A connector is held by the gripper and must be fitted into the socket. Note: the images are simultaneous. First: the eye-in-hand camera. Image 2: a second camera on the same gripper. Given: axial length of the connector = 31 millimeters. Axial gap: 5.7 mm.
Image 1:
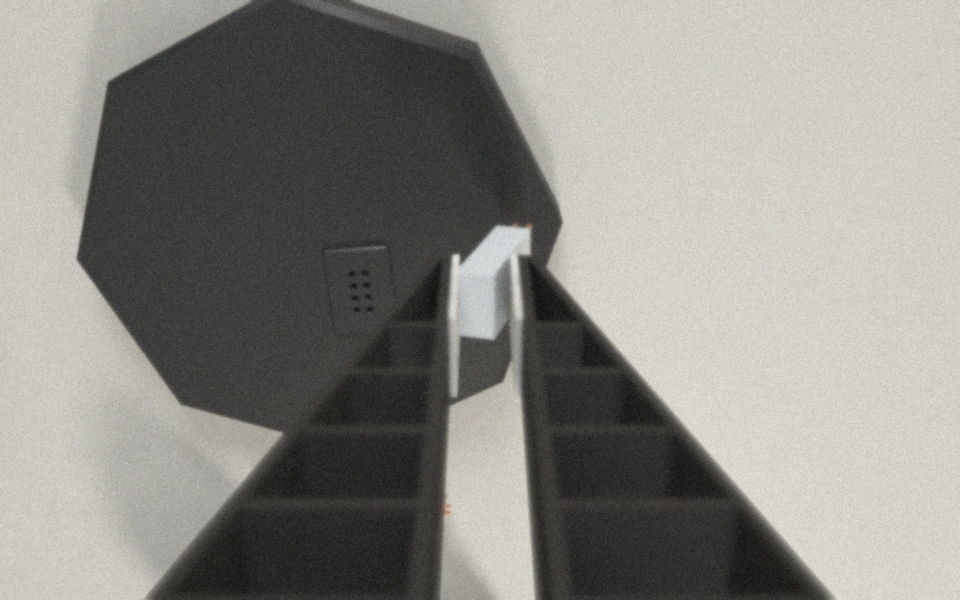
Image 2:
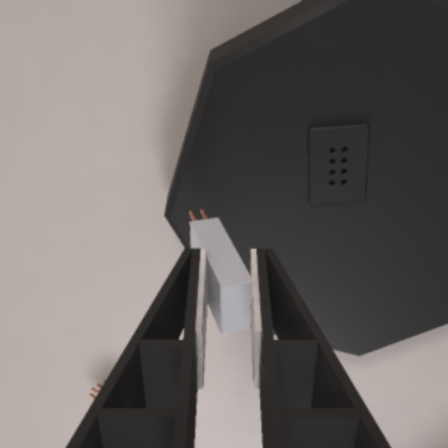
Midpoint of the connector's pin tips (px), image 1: (522, 245)
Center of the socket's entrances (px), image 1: (360, 292)
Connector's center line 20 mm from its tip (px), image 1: (493, 282)
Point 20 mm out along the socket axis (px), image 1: (348, 336)
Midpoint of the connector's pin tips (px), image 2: (197, 226)
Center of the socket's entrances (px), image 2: (338, 166)
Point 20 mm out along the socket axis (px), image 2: (353, 209)
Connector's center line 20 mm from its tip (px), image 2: (221, 276)
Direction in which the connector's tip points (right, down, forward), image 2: [-0.28, -0.58, 0.76]
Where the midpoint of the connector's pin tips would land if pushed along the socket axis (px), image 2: (198, 214)
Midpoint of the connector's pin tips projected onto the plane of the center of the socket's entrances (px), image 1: (520, 235)

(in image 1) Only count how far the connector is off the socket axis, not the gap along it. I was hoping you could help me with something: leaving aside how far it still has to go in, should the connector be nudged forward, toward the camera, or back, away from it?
back

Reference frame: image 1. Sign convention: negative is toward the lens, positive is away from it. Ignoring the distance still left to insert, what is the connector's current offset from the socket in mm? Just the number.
-15.0

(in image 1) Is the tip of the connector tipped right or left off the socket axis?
Right

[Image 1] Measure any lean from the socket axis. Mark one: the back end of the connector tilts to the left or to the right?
left

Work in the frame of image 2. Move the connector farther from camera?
No

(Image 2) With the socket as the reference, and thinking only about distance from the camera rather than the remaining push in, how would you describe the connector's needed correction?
Closer to the camera
